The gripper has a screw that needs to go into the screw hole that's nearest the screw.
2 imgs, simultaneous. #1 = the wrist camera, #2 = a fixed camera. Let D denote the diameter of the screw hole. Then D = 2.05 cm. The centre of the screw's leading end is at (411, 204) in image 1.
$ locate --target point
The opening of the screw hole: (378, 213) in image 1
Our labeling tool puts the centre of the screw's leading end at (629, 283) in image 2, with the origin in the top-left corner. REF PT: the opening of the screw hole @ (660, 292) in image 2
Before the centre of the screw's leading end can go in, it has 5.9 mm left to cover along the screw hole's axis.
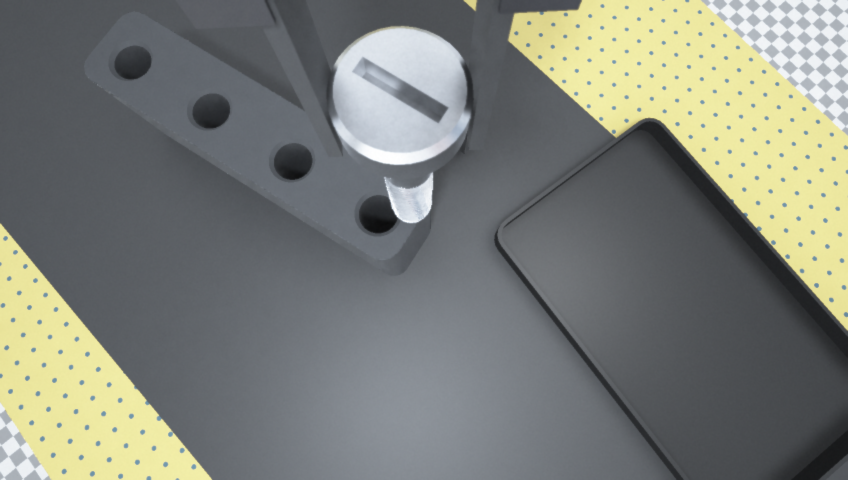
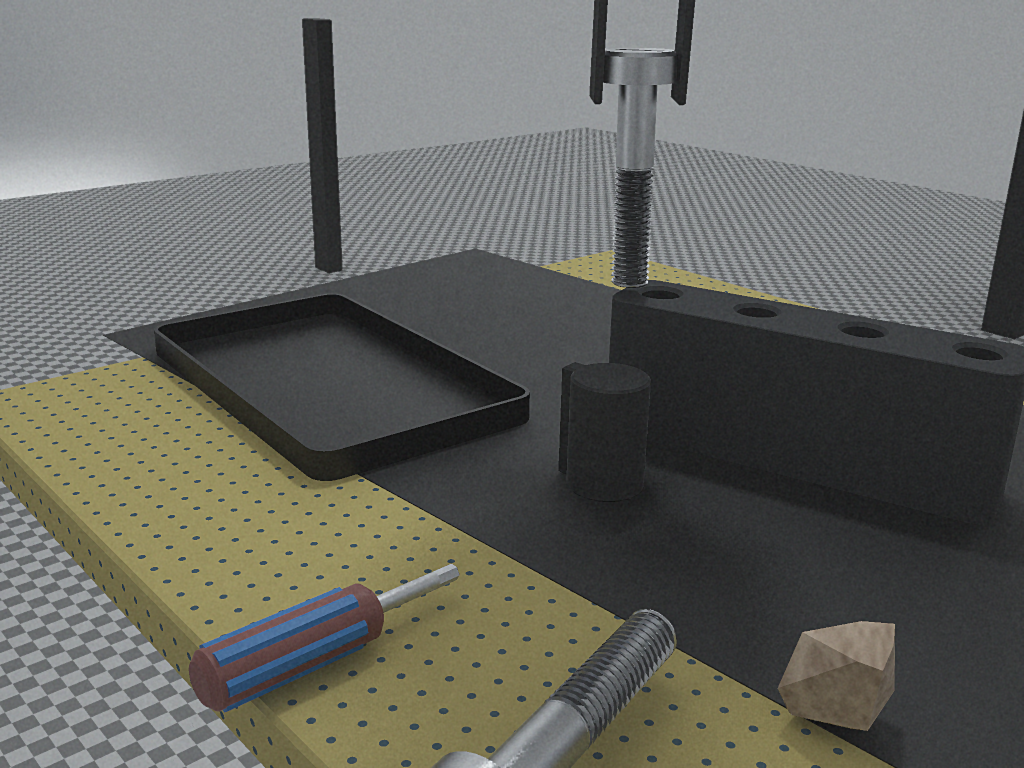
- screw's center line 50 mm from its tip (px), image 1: (408, 173)
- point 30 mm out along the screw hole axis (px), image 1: (370, 197)
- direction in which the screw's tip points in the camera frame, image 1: [-0.01, 0.16, 0.99]
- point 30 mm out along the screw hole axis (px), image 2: (664, 238)
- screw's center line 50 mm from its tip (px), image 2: (633, 189)
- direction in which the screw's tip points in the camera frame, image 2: [0.00, 0.93, 0.36]
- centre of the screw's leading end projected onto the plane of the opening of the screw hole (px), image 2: (629, 293)
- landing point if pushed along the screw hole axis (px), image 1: (412, 207)
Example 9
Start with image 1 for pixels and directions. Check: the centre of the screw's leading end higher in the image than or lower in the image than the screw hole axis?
higher
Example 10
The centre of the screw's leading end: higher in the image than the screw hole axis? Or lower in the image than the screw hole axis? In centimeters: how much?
higher, 0.33 cm
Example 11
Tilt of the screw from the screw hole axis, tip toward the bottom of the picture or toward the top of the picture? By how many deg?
up, 1°
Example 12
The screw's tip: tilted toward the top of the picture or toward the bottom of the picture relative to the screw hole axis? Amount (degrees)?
up, 1°
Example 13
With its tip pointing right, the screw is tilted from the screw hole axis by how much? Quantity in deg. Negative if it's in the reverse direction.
-1
